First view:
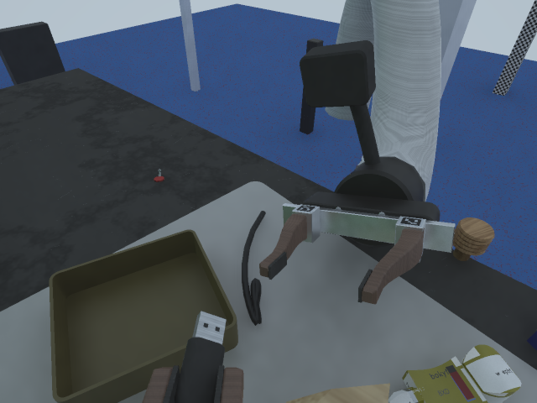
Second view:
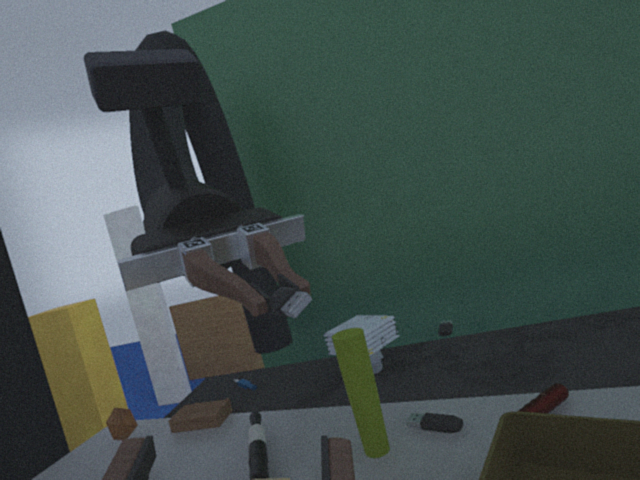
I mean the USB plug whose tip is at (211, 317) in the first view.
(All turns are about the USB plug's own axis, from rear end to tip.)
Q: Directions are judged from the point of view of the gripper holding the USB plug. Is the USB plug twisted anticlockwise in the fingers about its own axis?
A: no
